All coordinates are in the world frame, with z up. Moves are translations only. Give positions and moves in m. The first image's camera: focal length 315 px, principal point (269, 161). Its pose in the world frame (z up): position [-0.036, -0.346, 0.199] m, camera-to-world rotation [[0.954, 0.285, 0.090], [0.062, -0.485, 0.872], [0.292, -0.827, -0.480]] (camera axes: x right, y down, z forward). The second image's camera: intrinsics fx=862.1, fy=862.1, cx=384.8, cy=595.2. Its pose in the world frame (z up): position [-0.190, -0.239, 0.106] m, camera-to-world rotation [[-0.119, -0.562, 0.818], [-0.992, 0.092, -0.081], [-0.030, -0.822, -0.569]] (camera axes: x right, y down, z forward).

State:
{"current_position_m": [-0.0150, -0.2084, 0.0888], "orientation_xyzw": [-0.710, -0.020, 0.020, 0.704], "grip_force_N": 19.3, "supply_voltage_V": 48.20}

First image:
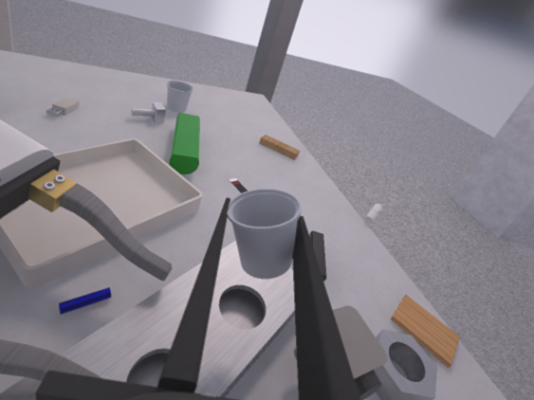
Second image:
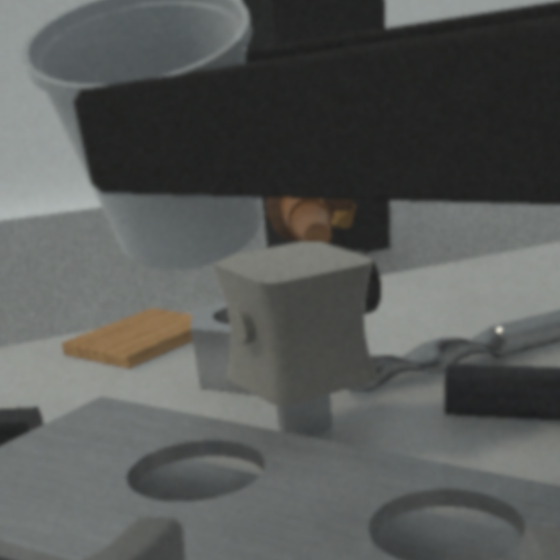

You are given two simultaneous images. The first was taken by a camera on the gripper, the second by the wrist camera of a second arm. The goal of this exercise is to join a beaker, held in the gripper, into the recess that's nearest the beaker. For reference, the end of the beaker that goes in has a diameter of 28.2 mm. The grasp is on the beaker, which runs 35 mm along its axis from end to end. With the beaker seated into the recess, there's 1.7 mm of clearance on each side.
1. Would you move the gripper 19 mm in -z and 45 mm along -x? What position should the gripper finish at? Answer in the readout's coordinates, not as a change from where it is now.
[-0.0600, -0.2084, 0.0698]
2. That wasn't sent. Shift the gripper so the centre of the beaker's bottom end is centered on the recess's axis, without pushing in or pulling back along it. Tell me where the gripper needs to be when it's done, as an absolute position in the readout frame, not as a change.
[-0.0160, -0.2016, 0.0888]
